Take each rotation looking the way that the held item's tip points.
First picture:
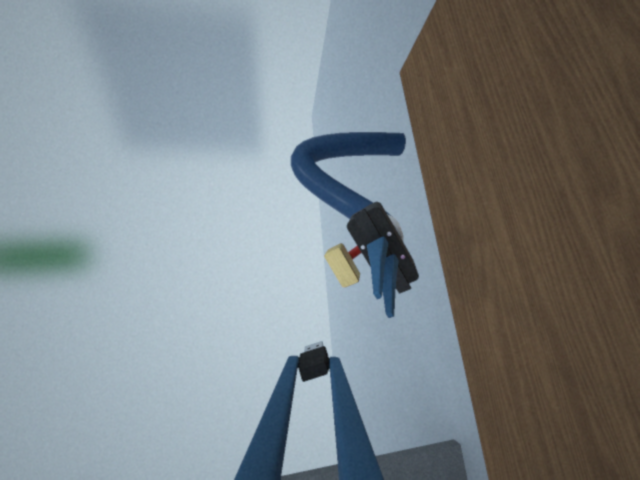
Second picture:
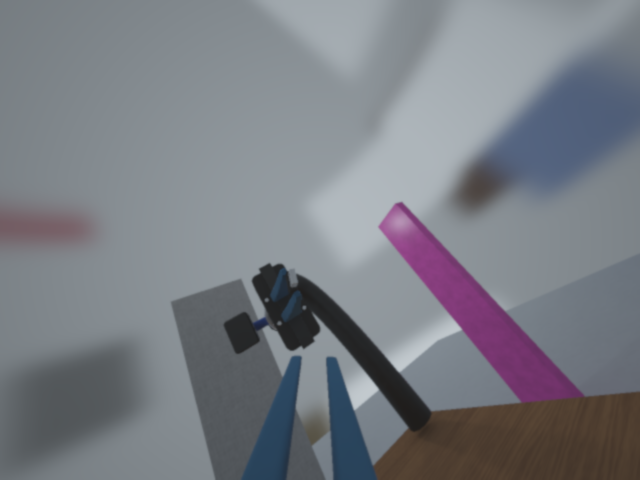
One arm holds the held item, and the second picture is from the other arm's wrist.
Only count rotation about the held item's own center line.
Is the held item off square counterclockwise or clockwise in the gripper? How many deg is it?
Counterclockwise, 19.1°
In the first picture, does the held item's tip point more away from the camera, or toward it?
Away
